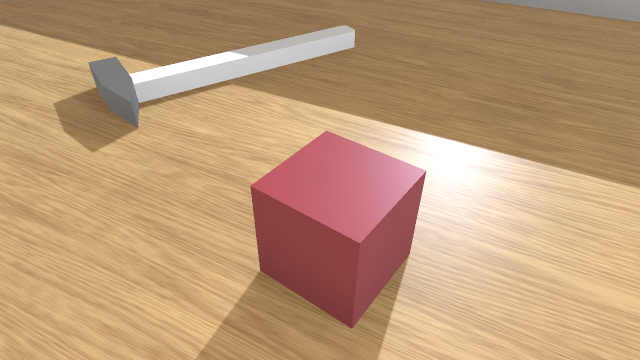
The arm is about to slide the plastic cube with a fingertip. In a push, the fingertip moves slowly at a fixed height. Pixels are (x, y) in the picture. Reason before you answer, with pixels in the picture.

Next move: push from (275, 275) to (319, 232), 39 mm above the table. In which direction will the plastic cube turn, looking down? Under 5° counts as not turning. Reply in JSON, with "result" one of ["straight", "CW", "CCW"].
Center of mass: (338, 223)
The line of the push goes through the center of mass.
That leaves almost no lever to turn it.
Answer: {"result": "straight"}
